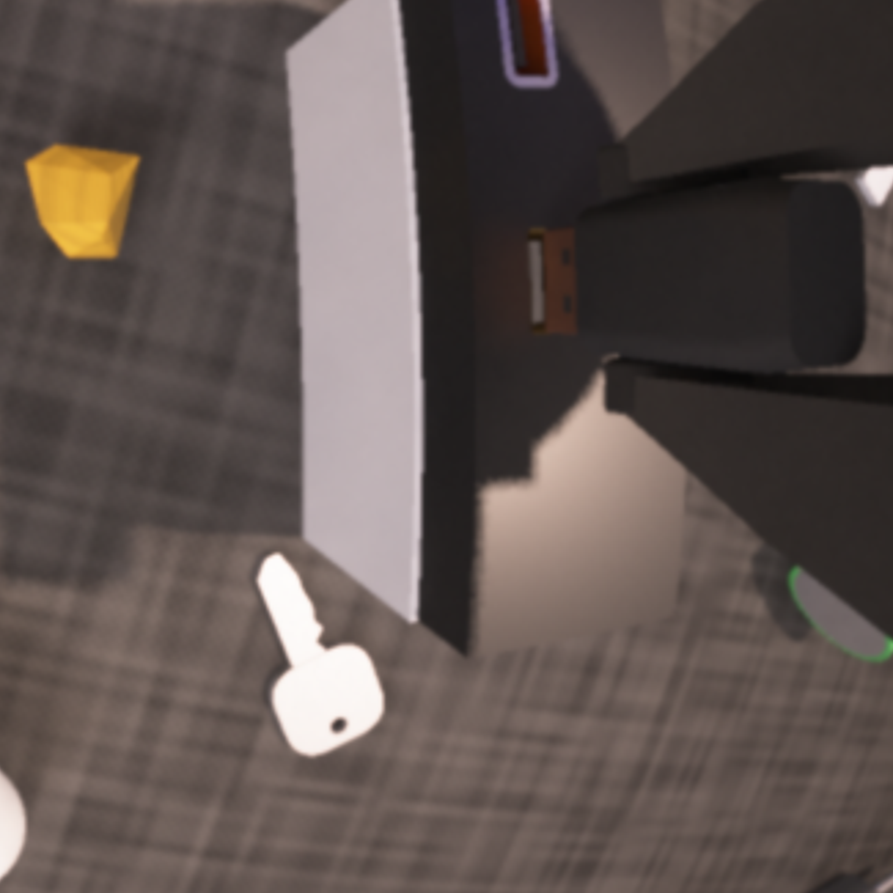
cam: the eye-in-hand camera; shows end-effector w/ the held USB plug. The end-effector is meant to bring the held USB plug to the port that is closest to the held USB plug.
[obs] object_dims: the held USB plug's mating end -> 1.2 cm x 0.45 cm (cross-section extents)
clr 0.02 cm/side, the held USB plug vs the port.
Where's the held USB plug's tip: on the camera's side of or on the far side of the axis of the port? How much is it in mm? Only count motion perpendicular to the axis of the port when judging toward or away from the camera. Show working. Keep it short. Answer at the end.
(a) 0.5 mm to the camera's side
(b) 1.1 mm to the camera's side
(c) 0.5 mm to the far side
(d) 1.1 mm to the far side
Tip at (560, 280), port at (546, 281)
Gap along the axis ≈ 1.5 mm
Pushed straight in, it lands at (553, 280)
Its miss has a component of 7.2 px away from the camera
Scale that way ≈ 6.76 px/mm
Offset = 7.2 / 6.76 = 1.1 mm
Answer: d
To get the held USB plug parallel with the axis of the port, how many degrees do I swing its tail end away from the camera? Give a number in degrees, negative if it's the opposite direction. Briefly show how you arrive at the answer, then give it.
Tip at (560, 280)
30 mm back along its center line: (707, 276)
If it were straight, that would be at (722, 276)
The difference has a component of 14.5 px towards the camera
At about 7.51 px/mm, that's 14.5 / 7.51 = 1.9 mm
Its tail end leans asin(1.9 / 30) = 4° that way, so its tip points away from the camera
Answer: 4
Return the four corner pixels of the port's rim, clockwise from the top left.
(527, 230), (560, 229), (564, 332), (531, 334)
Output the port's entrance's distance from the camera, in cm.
12.3 cm
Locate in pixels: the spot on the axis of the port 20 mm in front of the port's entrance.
(644, 278)
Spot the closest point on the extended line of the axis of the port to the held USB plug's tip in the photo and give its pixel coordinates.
(553, 281)
